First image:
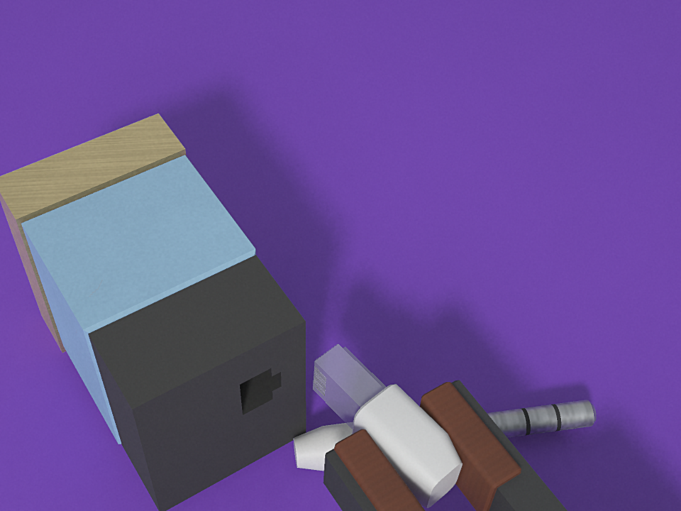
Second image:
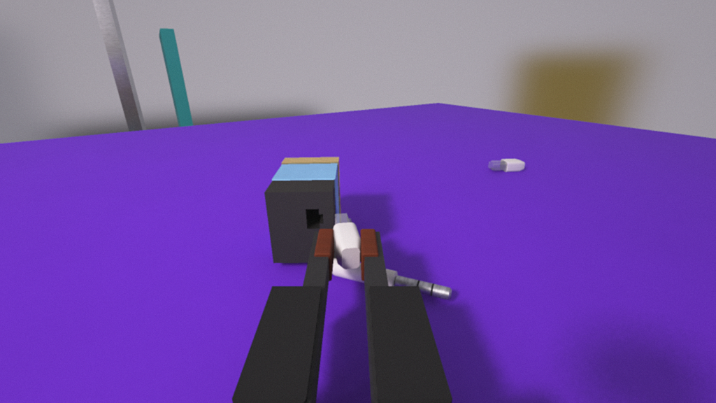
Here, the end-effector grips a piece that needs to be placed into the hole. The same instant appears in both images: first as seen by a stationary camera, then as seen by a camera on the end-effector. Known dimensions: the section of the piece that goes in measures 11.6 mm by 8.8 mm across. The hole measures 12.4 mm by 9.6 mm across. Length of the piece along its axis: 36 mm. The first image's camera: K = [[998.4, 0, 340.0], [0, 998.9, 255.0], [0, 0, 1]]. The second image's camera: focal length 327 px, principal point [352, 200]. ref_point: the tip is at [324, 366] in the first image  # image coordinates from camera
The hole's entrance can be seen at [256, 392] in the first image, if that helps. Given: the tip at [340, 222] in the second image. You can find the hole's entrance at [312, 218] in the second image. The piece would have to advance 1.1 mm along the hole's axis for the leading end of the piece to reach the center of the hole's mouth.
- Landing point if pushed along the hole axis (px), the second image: [341, 221]
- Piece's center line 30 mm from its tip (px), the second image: [348, 251]
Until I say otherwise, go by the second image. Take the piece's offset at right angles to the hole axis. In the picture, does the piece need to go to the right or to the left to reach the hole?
It needs to go to the left.
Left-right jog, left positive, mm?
16.1 mm
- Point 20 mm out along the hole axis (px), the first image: [307, 466]
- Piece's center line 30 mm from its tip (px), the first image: [422, 464]
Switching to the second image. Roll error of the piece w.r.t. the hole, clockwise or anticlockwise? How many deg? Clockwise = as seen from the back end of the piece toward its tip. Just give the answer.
Clockwise, 1°
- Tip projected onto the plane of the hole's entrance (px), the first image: [321, 362]
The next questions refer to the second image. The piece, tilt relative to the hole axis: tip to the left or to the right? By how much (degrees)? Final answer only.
Left, 9°
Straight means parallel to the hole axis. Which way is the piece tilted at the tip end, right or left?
Left
